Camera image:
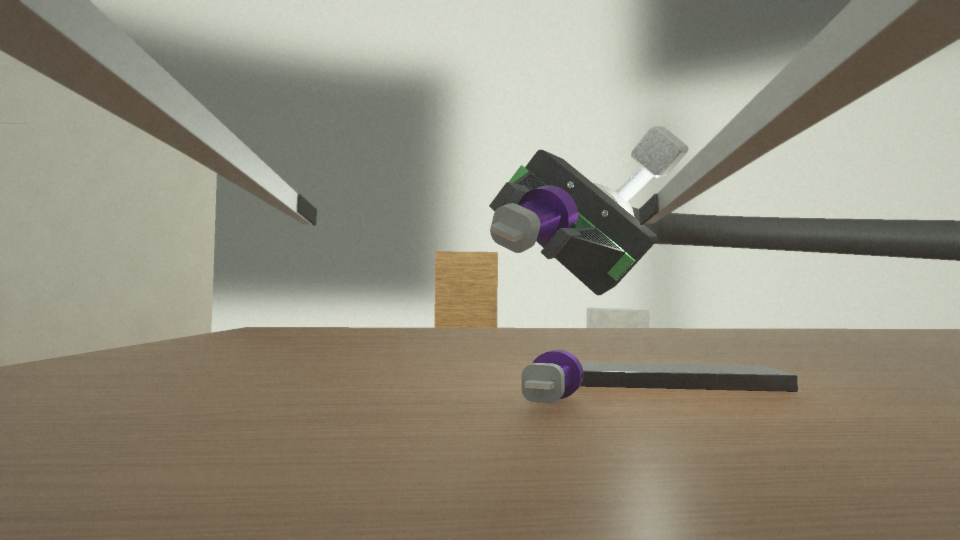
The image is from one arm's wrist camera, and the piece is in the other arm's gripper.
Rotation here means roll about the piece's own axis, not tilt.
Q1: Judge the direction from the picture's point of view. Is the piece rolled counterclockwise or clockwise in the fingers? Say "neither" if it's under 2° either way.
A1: Counterclockwise
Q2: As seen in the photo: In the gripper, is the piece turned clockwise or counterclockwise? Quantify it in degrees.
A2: 18° counterclockwise
